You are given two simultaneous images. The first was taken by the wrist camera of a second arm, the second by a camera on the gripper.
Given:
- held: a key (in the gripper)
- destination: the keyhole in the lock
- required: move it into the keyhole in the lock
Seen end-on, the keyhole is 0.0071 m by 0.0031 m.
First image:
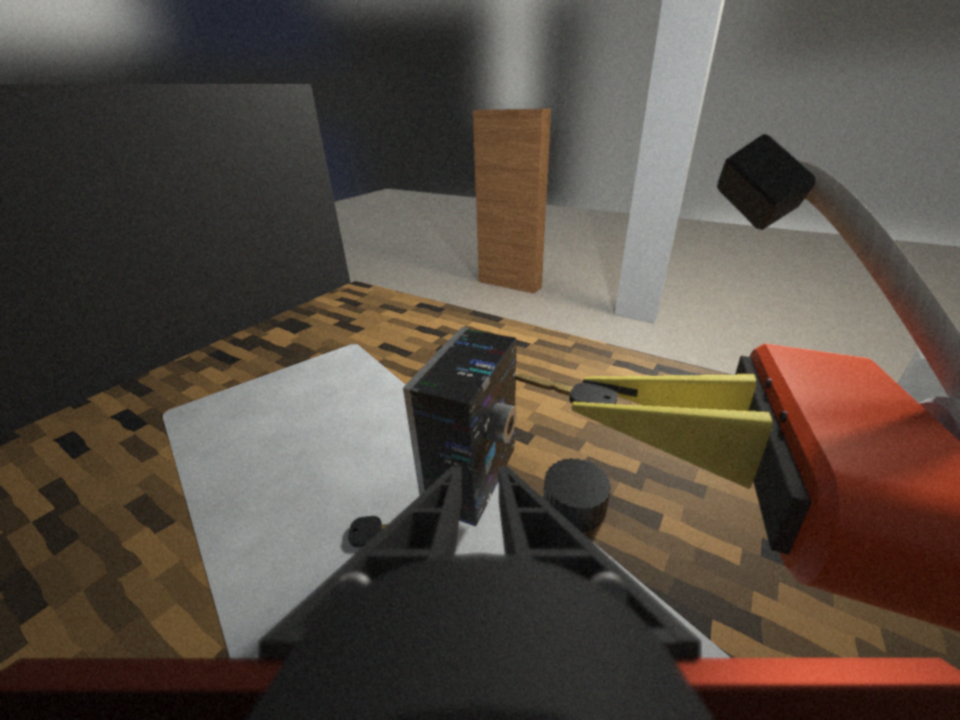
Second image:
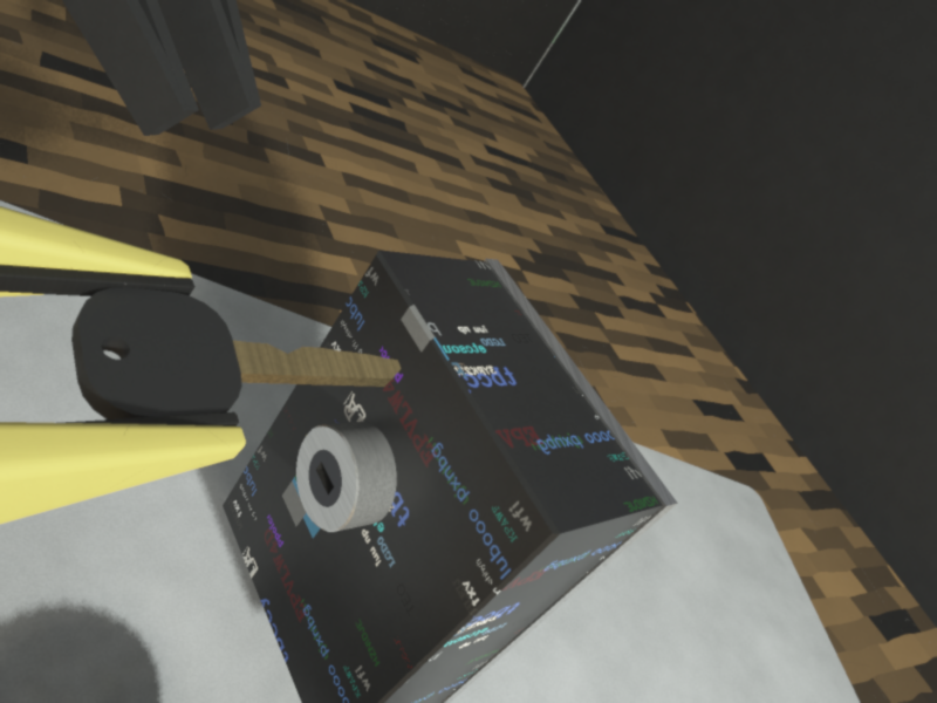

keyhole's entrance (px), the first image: (510, 425)
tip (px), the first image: (515, 376)
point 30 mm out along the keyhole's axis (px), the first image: (557, 436)
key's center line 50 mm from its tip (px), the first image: (601, 399)
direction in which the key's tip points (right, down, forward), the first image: [-0.89, -0.22, 0.40]
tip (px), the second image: (395, 368)
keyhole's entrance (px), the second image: (324, 478)
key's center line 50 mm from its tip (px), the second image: (130, 355)
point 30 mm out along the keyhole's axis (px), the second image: (195, 496)
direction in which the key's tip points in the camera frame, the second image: [0.74, 0.05, 0.67]
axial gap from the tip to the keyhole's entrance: 2.3 mm
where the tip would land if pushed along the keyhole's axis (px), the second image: (404, 368)
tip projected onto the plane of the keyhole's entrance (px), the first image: (511, 375)

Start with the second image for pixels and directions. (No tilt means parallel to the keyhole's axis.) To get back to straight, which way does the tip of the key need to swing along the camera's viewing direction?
Away from the camera

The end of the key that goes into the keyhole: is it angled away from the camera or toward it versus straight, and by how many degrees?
Toward the camera, 3°

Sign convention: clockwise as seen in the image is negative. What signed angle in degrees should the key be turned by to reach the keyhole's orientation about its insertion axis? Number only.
9

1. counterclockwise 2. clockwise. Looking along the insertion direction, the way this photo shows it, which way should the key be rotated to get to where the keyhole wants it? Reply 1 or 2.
1

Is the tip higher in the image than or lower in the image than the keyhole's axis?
higher

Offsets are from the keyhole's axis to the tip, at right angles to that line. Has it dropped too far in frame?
No

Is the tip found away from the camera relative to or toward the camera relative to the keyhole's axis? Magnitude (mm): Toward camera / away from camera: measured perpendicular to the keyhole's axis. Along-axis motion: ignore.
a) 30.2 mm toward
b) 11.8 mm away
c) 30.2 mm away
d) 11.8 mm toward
a

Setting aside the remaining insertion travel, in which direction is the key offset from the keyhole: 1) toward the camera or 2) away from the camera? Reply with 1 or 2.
1
